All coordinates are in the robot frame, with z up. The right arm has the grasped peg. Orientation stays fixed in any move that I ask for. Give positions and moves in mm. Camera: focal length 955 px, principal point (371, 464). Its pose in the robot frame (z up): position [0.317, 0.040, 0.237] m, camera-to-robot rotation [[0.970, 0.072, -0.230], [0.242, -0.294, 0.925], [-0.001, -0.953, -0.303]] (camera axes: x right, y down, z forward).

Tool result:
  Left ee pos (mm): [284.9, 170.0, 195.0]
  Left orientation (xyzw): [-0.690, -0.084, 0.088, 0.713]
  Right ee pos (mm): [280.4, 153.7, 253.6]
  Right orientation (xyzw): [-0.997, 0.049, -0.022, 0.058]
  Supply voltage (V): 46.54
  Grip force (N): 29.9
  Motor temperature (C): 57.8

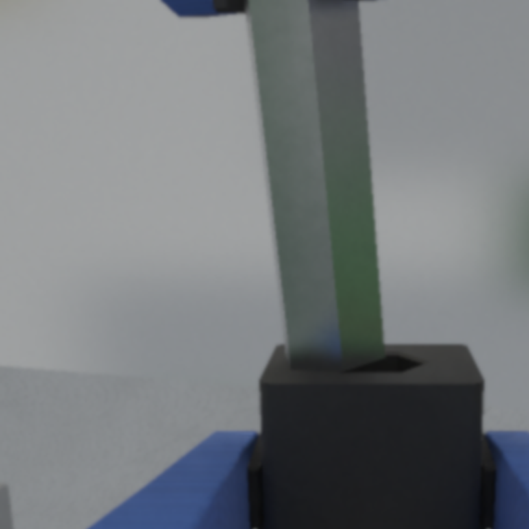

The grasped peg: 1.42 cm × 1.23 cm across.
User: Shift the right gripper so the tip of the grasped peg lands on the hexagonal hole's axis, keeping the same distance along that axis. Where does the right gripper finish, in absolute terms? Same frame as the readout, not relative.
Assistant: [284.9, 156.0, 253.6]

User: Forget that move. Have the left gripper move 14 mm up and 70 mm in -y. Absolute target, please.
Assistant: [284.9, 100.0, 209.0]
